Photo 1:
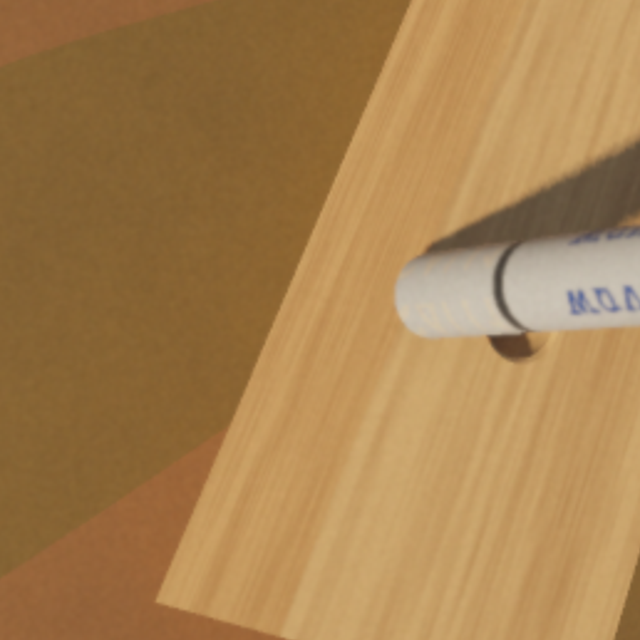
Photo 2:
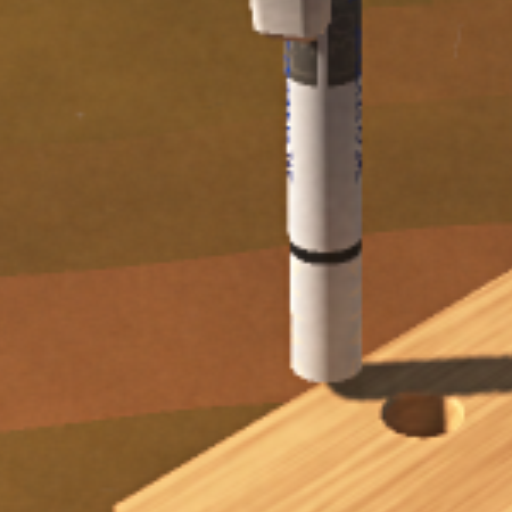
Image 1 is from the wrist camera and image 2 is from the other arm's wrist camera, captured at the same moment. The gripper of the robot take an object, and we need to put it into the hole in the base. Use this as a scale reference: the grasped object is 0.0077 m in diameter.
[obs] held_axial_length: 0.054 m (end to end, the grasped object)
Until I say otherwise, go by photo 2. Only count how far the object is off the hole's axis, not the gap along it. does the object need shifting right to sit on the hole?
yes
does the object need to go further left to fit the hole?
no
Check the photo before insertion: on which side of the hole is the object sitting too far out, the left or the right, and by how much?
The left, 10.4 mm
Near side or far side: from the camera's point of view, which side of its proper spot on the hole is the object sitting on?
Far side
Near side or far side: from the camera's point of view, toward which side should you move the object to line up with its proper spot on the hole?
Near side
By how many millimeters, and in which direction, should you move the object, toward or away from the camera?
5.8 mm toward the camera
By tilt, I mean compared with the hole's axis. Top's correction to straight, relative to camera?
1.9° toward the camera.
